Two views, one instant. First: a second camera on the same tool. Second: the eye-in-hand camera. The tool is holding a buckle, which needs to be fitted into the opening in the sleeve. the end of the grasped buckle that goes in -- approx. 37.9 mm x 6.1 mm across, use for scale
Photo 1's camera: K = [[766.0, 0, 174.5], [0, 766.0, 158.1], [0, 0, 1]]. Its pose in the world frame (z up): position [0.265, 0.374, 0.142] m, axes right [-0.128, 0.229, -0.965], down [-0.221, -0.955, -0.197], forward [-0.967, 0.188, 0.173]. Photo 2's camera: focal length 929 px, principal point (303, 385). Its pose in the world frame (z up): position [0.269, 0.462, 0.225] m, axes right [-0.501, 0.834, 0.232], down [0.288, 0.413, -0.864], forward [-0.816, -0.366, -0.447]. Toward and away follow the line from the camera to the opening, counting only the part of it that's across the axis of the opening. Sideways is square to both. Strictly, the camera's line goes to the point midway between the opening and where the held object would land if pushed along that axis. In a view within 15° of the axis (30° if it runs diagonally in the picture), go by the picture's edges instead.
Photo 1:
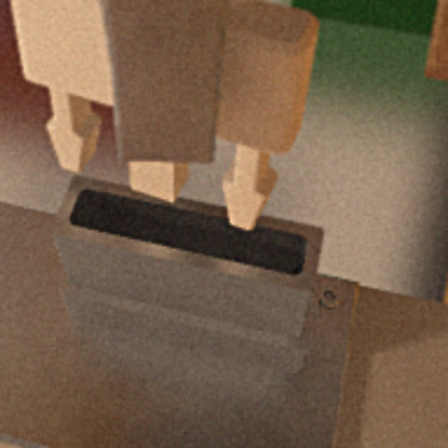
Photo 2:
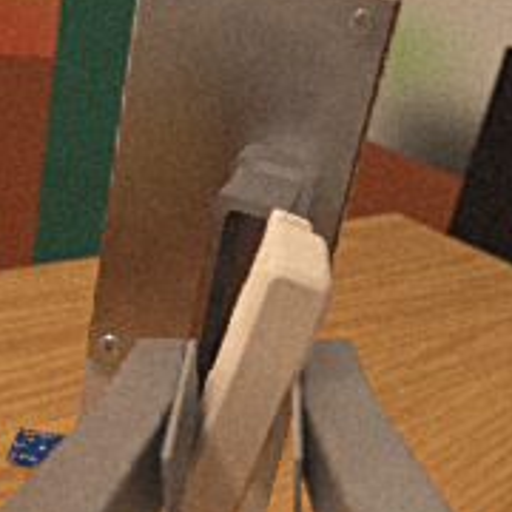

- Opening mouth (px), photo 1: (186, 230)
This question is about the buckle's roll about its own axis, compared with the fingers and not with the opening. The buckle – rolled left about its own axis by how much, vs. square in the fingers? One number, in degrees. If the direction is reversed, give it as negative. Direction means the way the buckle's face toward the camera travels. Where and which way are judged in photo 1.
21
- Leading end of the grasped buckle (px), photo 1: (159, 184)
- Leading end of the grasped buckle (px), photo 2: (255, 307)
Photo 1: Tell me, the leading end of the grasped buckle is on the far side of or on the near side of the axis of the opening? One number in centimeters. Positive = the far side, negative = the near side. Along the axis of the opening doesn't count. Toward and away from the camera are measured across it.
0.64
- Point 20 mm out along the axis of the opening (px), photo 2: (198, 367)
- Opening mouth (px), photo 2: (225, 320)
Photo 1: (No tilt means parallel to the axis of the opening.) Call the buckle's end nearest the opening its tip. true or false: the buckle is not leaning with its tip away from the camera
true
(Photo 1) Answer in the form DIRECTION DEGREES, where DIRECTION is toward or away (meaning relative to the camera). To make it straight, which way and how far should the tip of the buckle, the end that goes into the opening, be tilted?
away 8
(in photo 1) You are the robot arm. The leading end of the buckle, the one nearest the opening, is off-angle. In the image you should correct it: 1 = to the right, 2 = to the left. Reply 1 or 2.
1
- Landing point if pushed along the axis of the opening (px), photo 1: (161, 198)
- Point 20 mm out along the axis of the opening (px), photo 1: (184, 160)
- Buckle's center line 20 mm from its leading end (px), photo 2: (250, 358)
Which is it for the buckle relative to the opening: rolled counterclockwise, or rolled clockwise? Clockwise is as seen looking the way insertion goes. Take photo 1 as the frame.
Clockwise
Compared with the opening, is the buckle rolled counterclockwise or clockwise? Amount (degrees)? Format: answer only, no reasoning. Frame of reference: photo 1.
8° clockwise
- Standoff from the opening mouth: 0.44 cm
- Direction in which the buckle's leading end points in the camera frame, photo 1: [-0.01, 0.69, 0.72]
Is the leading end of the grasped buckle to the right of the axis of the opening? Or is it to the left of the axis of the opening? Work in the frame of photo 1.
Left
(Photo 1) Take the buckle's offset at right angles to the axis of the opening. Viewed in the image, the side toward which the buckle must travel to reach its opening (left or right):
Right
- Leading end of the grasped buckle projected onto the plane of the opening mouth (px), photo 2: (259, 298)
